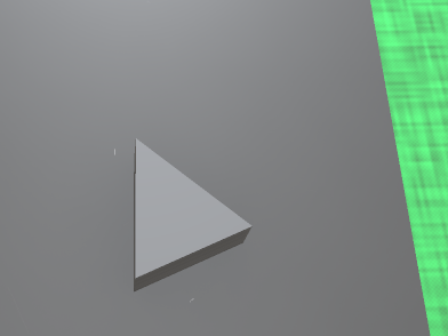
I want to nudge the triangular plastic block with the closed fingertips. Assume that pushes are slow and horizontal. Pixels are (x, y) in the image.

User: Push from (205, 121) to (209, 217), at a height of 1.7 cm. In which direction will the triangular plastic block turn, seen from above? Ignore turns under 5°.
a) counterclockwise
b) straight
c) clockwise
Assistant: c
